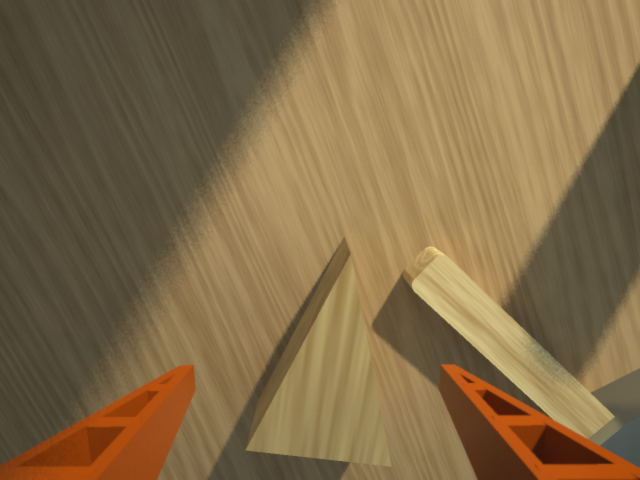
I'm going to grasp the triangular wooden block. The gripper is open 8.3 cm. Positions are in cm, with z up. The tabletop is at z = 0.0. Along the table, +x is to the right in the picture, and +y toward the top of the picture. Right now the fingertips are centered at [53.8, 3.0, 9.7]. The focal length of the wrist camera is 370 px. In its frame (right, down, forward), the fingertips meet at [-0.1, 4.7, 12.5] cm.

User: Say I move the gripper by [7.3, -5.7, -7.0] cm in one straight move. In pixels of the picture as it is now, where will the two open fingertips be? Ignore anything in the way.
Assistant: [374, 398] and [523, 398]

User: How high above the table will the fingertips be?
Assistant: 2.6 cm

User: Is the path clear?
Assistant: No.

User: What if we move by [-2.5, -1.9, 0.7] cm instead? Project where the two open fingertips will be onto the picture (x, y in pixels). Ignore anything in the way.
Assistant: [115, 442] and [367, 441]

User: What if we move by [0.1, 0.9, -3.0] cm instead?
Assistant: [218, 317] and [419, 316]
